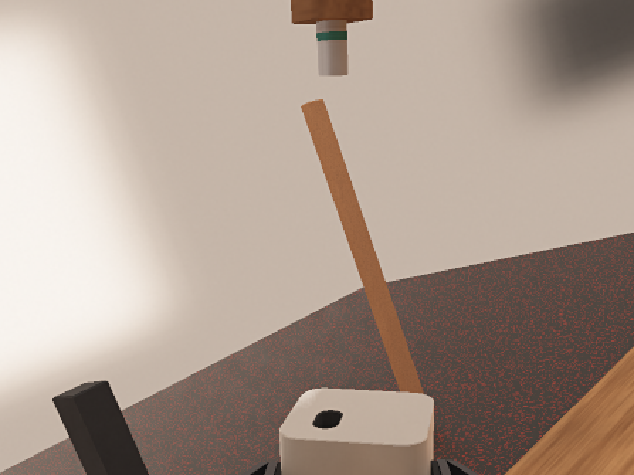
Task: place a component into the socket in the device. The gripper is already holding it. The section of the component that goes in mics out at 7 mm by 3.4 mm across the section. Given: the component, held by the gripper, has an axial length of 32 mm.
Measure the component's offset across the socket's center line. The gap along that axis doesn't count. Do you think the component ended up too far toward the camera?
Yes
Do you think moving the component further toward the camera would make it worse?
Yes
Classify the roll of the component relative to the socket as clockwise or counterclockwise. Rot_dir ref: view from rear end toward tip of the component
Counterclockwise
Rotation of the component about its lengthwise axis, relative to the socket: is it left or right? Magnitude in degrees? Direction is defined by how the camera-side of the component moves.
31° right
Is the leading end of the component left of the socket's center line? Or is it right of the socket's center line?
Right
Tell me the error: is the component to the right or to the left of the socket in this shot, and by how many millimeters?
To the right, 2.3 millimeters
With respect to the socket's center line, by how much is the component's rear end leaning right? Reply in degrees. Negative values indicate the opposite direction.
-1
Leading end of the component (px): (333, 75)
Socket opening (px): (327, 419)
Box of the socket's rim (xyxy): [314, 410, 341, 427]
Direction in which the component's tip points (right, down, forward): [0.02, 0.93, 0.35]
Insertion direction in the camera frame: [0.01, 0.95, 0.30]
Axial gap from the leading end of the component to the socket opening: 60.0 mm
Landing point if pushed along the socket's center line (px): (340, 431)
